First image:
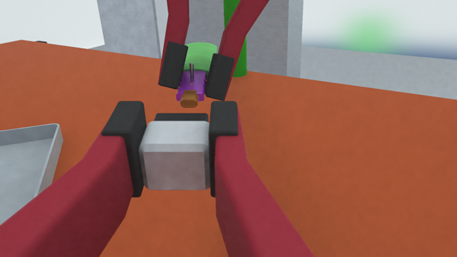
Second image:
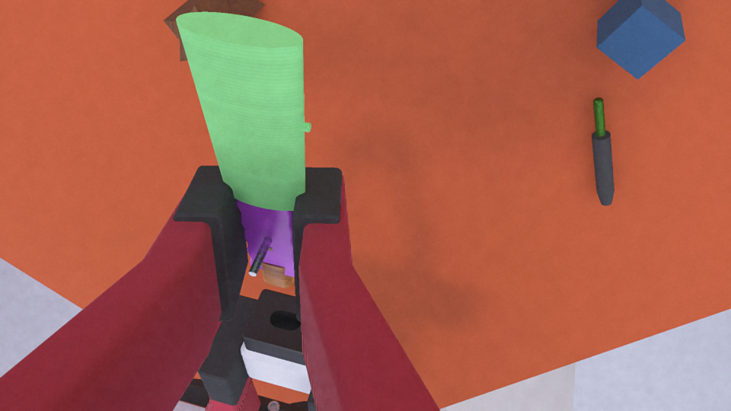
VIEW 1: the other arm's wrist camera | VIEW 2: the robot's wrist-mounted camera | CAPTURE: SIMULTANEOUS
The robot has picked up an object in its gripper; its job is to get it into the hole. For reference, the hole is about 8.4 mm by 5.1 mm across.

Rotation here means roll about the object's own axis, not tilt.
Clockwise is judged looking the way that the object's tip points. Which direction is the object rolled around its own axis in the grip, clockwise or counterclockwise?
clockwise
